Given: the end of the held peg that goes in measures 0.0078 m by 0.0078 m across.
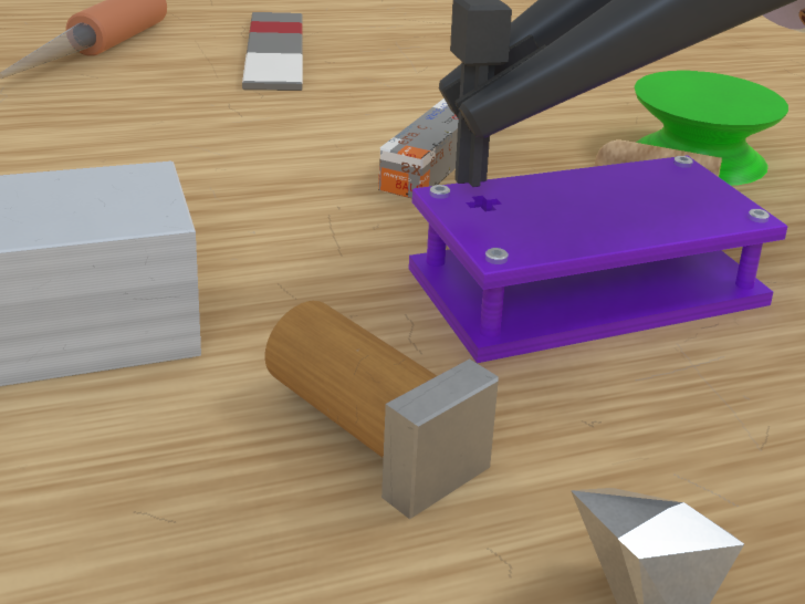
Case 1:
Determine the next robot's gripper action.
Tilt the held peg's upper end 2 degrees closer to the camera, pivoting on its tip. Twist it 4 degrees counterclockwise, as seen from its upper end. Move the held peg 3.8 mm right and 2.9 mm farther from the camera. Then guide it straight in.
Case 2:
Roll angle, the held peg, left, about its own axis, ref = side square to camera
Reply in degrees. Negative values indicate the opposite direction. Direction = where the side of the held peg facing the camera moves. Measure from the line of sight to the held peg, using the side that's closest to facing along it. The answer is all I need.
-21
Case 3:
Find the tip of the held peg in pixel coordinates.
(470, 181)
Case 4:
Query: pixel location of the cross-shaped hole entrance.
(483, 203)
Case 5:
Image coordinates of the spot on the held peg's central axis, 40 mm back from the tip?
(480, 26)
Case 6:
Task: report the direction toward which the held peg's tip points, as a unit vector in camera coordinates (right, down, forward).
[-0.07, 0.92, 0.38]
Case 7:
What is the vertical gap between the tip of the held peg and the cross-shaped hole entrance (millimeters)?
7.2 mm
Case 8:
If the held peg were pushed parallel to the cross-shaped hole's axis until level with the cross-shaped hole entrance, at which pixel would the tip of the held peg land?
(468, 207)
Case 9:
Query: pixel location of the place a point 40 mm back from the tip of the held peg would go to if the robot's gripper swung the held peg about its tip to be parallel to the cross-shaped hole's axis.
(482, 28)
